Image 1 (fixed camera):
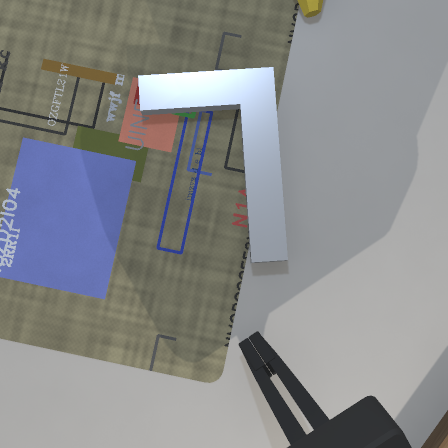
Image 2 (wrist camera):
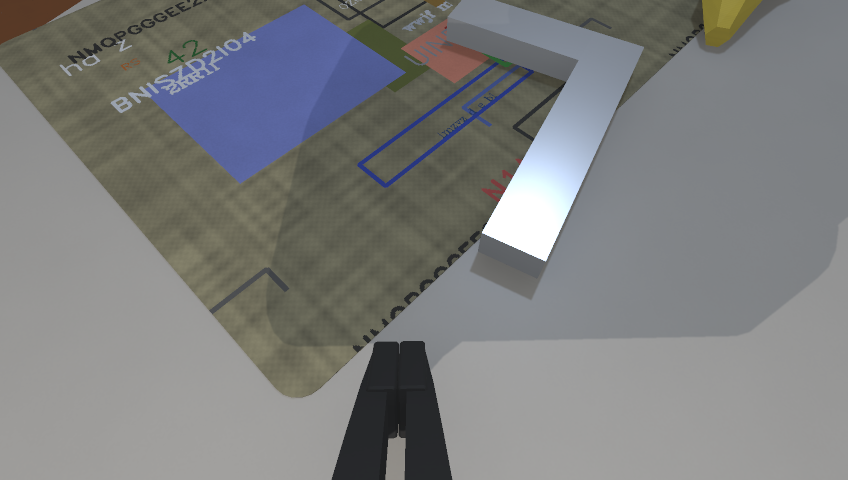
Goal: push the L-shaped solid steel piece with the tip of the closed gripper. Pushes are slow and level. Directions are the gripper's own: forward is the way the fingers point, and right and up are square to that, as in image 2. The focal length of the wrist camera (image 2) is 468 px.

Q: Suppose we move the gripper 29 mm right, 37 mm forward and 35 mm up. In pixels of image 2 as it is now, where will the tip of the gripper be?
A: (488, 207)

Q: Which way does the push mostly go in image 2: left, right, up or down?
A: up

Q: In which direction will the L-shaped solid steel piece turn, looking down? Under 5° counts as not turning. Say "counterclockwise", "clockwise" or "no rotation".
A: no rotation

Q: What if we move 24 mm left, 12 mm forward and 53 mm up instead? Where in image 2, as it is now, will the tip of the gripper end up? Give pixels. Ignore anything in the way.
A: (305, 162)

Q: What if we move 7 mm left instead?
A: (372, 364)

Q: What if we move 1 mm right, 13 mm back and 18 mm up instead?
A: (401, 324)
